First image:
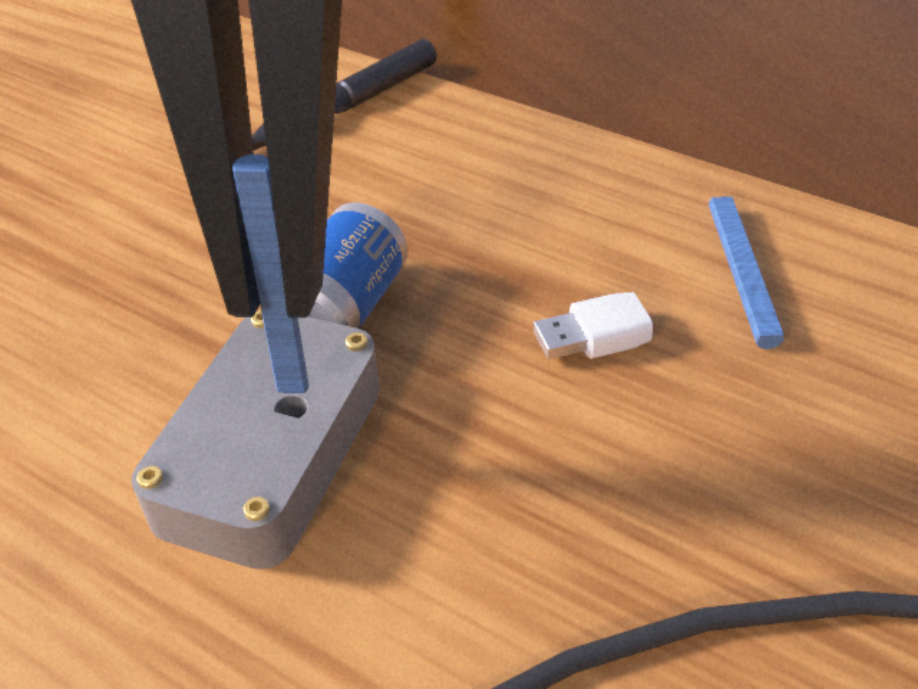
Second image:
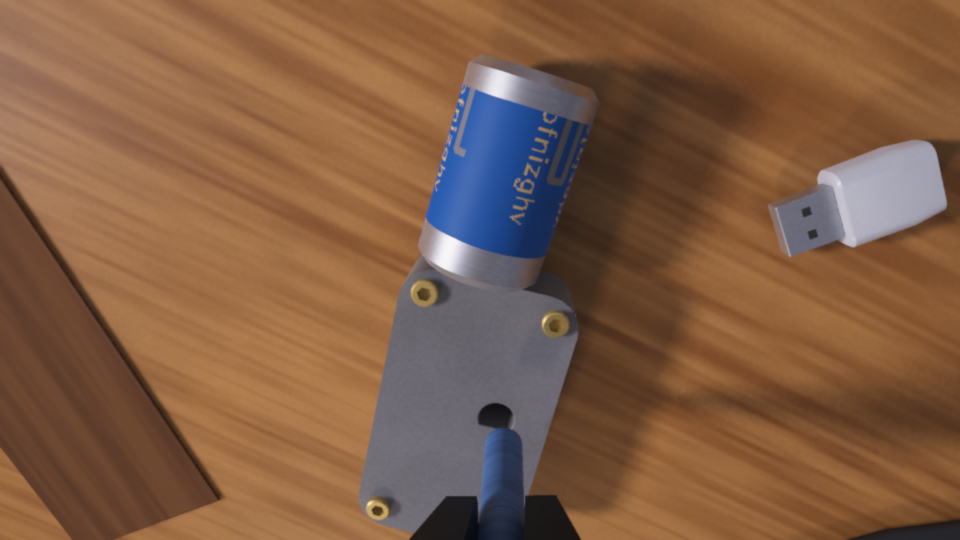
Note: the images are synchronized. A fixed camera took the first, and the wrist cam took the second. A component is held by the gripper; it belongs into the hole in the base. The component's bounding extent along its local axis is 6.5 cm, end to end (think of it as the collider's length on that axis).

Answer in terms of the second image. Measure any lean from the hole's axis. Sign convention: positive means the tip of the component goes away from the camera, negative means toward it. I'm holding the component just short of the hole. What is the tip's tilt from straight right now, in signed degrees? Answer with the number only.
2
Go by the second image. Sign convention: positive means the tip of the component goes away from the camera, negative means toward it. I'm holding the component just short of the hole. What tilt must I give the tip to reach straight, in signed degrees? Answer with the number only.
-2
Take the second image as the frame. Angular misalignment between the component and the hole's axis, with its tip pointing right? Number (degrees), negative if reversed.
0
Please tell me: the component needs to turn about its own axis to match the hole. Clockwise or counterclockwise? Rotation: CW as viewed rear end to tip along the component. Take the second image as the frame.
Clockwise
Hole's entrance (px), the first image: x=291, y=407
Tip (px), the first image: x=293, y=387
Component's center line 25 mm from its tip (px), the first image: x=278, y=310
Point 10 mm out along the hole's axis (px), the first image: x=285, y=381
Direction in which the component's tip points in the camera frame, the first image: [0.02, 0.73, 0.68]
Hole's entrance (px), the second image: x=496, y=419
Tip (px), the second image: x=503, y=443
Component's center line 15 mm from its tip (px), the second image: x=502, y=486
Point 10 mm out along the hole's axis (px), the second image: x=494, y=445
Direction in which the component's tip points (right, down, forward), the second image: [0.06, -0.27, 0.96]
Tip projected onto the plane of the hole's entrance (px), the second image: x=504, y=421
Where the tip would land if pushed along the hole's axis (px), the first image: x=297, y=410
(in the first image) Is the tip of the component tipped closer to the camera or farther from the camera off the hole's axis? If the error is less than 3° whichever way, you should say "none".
none
